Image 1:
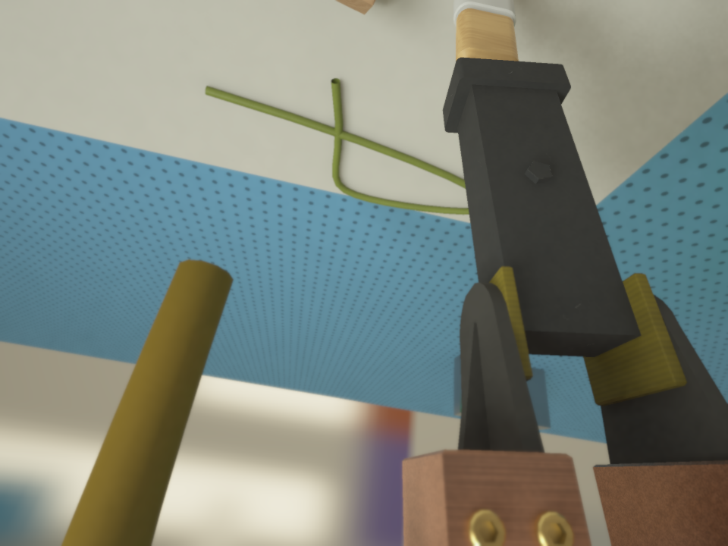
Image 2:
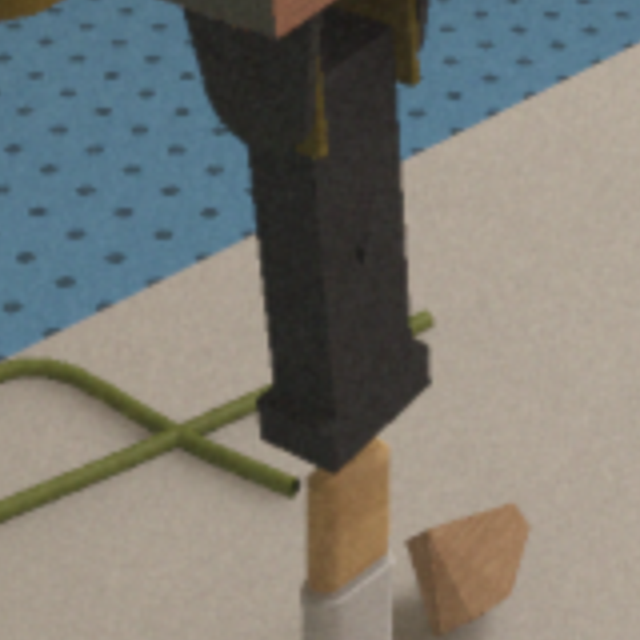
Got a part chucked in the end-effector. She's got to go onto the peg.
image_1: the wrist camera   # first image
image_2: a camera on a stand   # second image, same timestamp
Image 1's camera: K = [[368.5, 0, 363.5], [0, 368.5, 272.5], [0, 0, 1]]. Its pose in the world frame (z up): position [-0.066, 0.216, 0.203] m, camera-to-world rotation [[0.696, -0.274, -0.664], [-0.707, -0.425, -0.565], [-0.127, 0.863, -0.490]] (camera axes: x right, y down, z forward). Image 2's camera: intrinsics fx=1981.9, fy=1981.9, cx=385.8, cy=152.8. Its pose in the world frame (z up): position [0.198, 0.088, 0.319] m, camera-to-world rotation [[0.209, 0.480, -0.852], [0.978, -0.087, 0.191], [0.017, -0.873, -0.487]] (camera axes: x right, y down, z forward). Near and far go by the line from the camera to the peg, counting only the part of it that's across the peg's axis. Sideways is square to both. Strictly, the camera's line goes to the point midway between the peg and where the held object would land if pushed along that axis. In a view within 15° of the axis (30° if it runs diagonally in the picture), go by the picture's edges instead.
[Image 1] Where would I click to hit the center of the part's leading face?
(499, 89)

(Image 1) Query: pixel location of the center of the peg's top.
(487, 67)

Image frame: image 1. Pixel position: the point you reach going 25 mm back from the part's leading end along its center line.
(513, 149)

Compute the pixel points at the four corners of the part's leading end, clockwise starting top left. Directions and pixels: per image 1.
(457, 56), (565, 63), (535, 118), (441, 112)

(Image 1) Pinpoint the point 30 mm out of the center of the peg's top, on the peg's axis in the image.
(491, 130)

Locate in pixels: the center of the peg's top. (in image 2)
(348, 457)

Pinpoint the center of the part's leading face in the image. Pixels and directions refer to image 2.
(347, 411)

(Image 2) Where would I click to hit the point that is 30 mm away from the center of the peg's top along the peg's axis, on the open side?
(349, 327)

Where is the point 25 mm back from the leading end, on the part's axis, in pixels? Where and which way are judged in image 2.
(338, 305)

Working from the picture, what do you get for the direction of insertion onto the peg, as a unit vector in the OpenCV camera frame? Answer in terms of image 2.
[-0.02, 0.87, 0.49]

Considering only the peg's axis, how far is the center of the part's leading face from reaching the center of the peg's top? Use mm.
13.1 mm

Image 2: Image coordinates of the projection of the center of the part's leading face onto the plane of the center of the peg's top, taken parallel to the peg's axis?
(346, 466)

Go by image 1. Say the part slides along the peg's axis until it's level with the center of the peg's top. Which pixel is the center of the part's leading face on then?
(497, 64)

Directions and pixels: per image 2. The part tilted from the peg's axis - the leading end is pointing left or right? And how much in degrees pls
4° right

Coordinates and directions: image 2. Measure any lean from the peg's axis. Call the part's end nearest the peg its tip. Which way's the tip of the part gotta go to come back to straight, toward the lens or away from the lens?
Toward

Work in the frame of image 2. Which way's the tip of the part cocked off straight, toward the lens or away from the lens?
Away

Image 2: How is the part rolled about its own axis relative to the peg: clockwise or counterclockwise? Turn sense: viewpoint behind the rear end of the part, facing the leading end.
Counterclockwise

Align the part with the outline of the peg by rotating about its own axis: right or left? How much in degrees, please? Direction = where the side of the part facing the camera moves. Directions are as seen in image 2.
5° left

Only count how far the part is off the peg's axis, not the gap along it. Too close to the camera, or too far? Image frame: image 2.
Too close.

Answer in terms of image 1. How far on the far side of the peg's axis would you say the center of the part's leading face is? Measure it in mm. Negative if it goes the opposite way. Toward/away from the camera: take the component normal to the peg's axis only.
-0.3

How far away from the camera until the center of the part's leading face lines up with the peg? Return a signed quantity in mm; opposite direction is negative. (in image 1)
0.3
